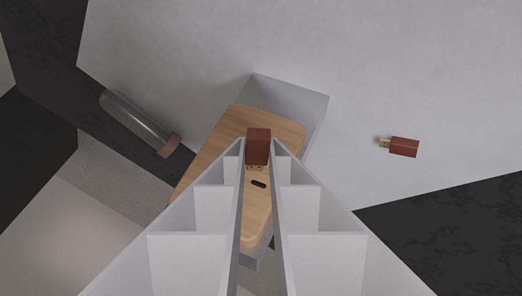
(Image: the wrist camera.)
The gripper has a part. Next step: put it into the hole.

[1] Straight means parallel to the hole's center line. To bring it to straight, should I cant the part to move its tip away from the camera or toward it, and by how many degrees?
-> Tip away from the camera, 7°
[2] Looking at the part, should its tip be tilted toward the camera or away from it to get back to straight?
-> away
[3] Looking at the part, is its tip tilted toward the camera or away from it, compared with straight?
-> toward
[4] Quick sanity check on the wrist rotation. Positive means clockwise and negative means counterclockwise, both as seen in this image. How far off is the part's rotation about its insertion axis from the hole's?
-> -24°
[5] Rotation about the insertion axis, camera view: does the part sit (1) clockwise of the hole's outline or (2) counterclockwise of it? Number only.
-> 2
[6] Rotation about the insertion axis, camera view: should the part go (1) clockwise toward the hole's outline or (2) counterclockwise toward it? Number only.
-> 1
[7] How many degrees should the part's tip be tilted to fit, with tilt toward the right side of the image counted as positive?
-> 4°
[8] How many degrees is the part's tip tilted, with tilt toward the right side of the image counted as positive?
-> -4°
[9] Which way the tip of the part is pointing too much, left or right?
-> It points too much to the left.
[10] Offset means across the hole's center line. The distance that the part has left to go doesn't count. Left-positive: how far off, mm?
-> 2 mm
